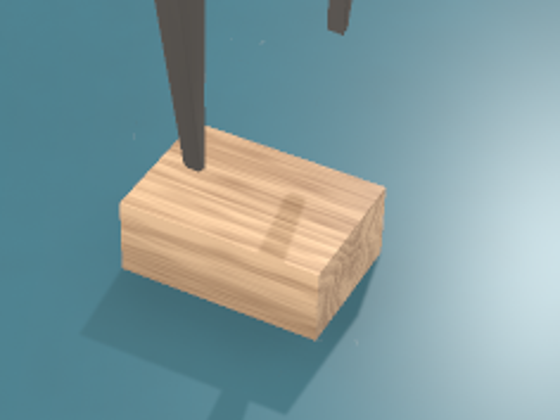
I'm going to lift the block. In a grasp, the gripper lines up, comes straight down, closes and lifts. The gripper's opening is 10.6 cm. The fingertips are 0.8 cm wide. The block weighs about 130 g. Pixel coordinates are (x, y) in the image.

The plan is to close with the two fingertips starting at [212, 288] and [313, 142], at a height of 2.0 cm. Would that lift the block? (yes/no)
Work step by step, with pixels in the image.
Way in: clear.
The fingers overlap it by 1.7 cm from their tips.
Width at the pads: 6.2 cm
Once gripped, the pads press on it head-on.
Weight: about 130 g
Center of mass: [253, 228], 0.1 cm horizontally from the middle of where it's gripped
The pads can hold that.
Answer: yes
